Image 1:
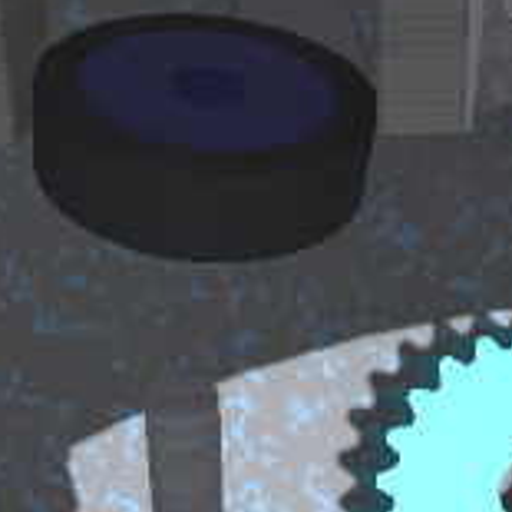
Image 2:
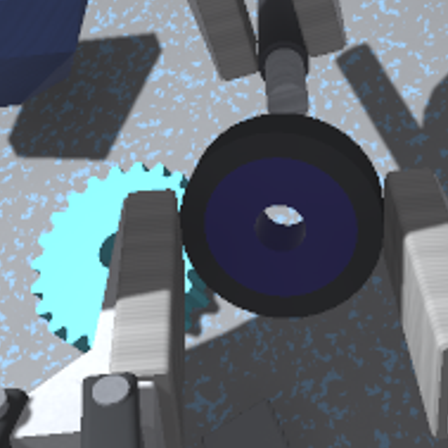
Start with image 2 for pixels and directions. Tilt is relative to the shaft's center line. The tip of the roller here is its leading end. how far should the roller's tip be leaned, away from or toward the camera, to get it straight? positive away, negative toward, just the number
-4°
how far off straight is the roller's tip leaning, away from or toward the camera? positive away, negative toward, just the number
+4°
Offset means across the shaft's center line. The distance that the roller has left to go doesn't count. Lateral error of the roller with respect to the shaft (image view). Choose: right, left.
Left
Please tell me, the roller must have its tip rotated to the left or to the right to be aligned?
To the left.
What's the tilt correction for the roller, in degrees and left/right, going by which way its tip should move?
8° left
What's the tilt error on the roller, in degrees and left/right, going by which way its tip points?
8° right
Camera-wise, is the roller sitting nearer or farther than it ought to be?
farther
